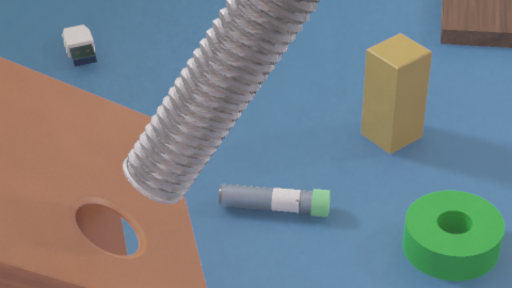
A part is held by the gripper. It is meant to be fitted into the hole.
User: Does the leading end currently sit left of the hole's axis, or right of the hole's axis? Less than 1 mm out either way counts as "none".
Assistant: Right
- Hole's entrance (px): (109, 226)
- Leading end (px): (152, 181)
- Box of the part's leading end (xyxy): [123, 158, 180, 203]
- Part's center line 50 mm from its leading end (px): (246, 40)
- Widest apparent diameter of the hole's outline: 73 px
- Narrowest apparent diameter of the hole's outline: 40 px
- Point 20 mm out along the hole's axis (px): (142, 178)
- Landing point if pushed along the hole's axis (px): (115, 234)
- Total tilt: 0°
